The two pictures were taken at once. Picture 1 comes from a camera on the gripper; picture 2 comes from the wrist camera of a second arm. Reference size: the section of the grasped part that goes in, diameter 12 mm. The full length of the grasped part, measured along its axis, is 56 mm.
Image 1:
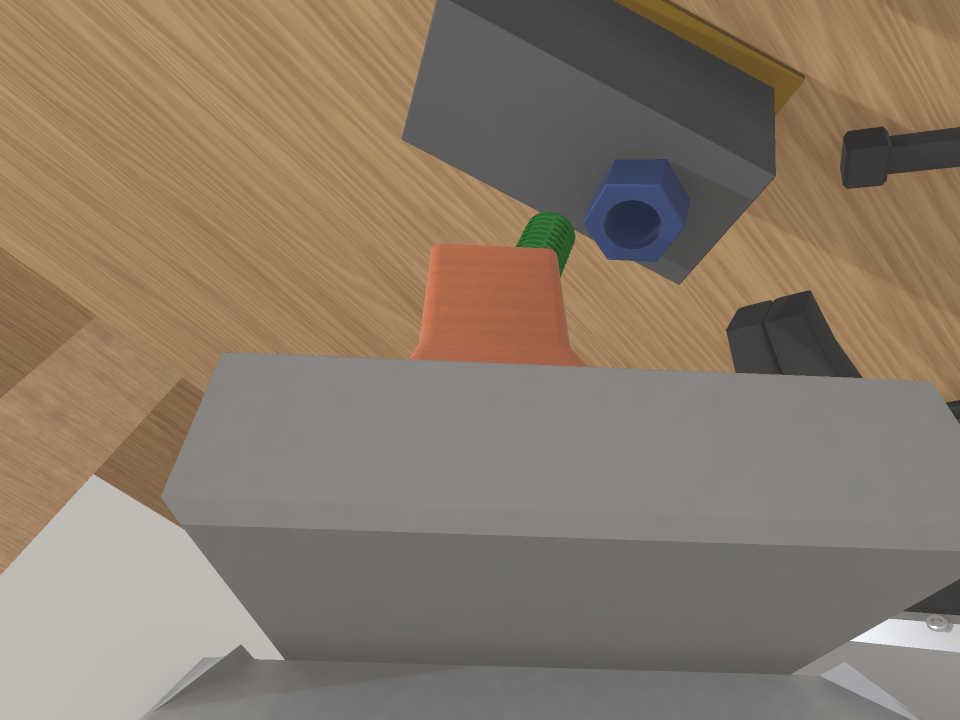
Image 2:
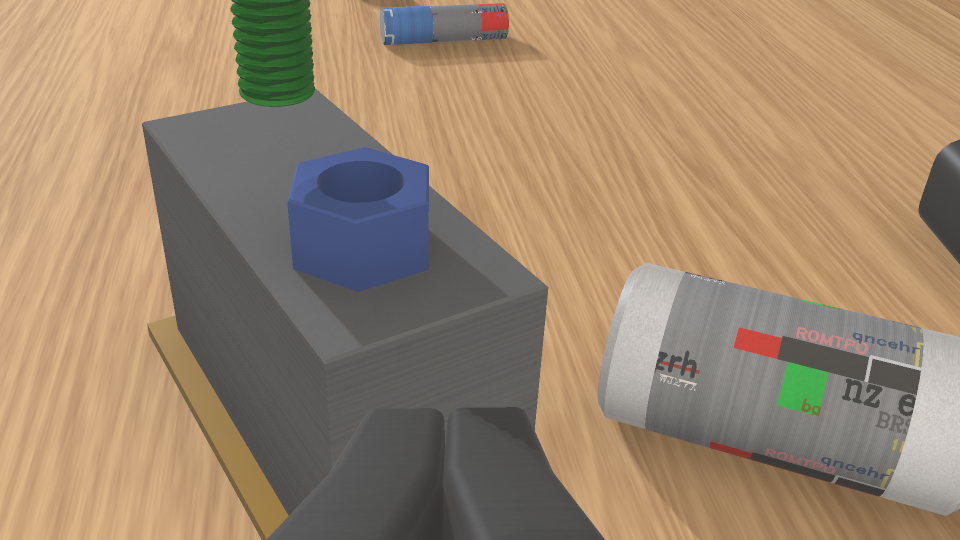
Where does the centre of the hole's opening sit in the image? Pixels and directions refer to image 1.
(632, 225)

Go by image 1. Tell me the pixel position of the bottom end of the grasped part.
(550, 233)

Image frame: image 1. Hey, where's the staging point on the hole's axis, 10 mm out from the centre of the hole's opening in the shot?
(625, 249)

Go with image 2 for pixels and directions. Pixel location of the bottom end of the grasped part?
(277, 92)

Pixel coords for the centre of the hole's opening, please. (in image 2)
(360, 181)

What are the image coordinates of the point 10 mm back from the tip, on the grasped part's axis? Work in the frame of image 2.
(272, 30)

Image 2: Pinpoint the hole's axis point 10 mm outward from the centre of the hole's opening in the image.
(358, 120)

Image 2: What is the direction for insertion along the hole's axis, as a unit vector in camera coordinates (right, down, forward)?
[-0.04, 0.83, 0.56]

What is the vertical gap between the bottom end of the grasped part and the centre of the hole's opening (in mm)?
9 mm

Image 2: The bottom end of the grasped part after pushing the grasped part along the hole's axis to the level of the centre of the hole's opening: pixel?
(281, 146)

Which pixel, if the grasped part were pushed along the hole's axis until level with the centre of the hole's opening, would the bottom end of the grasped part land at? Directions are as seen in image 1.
(559, 212)

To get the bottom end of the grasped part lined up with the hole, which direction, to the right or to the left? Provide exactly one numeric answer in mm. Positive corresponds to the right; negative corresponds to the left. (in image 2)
12

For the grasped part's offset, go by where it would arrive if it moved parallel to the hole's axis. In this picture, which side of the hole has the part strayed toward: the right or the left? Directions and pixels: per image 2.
It has strayed toward the left.

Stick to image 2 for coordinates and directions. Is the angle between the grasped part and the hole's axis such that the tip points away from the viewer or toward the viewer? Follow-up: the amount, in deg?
toward, 1°

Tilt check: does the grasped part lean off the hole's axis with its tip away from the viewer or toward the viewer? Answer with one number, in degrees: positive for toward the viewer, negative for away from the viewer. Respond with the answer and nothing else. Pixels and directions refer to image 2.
1

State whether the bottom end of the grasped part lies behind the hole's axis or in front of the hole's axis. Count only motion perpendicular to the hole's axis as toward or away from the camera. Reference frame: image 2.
behind

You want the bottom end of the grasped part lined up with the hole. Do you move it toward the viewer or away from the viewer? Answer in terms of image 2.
toward

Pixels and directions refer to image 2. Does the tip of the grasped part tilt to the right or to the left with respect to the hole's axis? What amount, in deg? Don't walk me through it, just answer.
left, 1°
